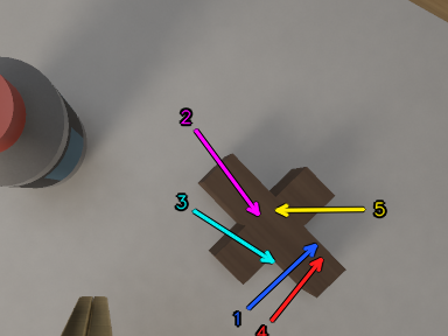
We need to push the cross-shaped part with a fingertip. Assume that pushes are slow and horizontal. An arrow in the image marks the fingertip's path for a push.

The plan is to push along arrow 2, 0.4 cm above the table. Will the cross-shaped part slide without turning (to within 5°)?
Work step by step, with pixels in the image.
The push goes from (196, 130) to (257, 213).
In the image, it goes mostly down.
The center of mass is at (268, 224).
The push's line passes through the center of mass.
Pushing down, through the center of mass, slides it with almost no turn.
Answer: Yes
